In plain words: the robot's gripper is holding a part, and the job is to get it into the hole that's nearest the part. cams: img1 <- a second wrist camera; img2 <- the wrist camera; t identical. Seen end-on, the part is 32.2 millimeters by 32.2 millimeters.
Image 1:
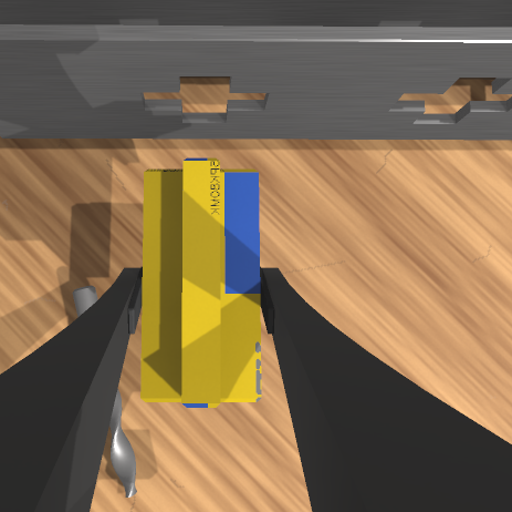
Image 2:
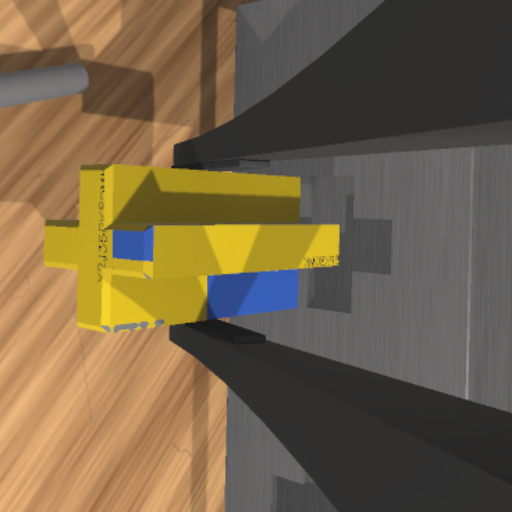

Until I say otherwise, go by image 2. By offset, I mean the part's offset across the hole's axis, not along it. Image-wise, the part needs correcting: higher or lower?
Lower
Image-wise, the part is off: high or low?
High
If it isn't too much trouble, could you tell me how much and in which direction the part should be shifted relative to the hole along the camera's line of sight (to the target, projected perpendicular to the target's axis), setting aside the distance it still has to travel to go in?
0.8 mm away from the camera
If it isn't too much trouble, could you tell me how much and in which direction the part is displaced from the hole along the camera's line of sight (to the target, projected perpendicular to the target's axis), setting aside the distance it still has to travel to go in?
0.8 mm toward the camera
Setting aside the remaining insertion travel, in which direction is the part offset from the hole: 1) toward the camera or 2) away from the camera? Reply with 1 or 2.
1
